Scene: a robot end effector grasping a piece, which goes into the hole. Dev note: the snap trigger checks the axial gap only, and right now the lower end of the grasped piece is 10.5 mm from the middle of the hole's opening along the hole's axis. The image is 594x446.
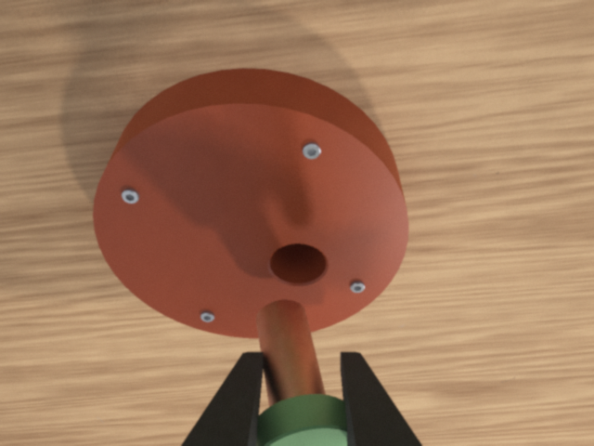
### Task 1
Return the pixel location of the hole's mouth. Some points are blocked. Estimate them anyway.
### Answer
[298, 265]
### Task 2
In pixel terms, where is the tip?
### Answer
[280, 314]
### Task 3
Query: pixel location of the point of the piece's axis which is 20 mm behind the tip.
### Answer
[293, 380]
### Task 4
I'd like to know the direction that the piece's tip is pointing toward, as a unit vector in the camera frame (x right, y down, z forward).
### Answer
[-0.18, -0.65, 0.73]
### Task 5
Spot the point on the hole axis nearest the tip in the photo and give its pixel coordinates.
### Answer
[297, 295]
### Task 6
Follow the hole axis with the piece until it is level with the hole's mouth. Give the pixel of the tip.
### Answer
[281, 285]
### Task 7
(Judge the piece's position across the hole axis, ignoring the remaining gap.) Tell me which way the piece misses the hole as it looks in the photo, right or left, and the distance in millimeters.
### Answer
Left, 4.4 millimeters
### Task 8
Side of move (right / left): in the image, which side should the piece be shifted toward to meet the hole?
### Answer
Right
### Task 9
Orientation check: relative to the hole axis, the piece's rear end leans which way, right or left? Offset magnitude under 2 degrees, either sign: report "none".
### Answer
right
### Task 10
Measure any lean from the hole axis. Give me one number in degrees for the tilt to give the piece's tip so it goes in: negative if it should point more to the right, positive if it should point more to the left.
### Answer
-10.5°
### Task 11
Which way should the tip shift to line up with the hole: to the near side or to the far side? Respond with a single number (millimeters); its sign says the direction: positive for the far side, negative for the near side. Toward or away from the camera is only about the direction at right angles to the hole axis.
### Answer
-7.9
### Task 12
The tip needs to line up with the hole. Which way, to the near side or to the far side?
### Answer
near side
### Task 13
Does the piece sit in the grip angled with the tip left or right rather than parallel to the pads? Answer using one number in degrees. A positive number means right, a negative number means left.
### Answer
-10.5
